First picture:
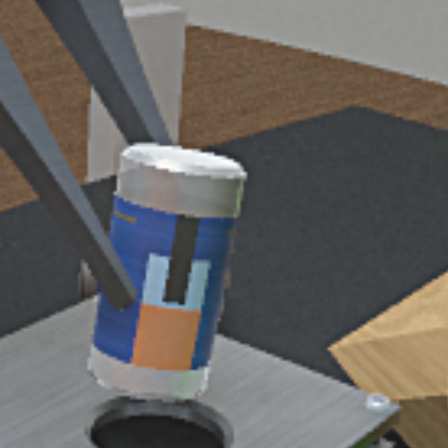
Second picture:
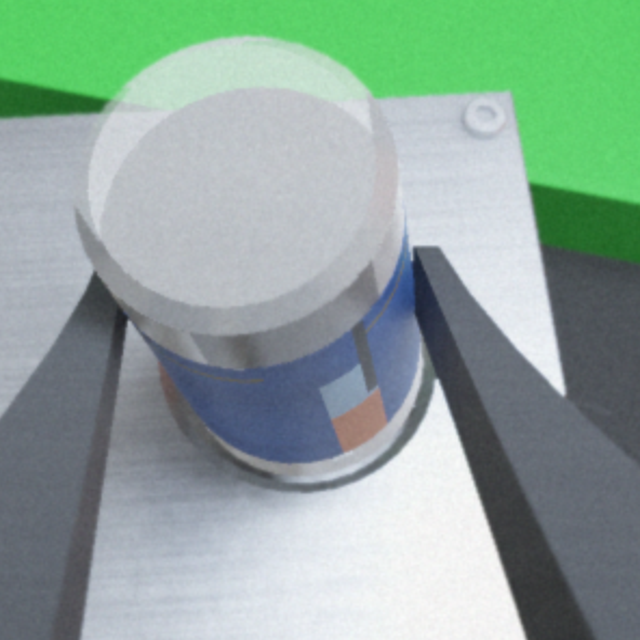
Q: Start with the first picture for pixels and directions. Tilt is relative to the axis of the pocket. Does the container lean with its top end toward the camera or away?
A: away

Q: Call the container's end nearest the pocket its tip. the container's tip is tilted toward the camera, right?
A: yes

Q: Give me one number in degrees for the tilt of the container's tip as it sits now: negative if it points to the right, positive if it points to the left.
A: +5.3°

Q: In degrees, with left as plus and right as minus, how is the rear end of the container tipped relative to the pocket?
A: -5.3°

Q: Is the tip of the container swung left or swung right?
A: It's swung left.

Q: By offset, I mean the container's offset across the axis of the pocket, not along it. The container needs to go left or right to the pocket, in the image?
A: Right

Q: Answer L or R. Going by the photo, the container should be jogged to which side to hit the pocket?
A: R

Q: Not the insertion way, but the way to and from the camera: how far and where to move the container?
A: 3 mm closer to the camera

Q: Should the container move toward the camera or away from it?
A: toward

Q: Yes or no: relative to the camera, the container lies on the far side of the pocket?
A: Yes
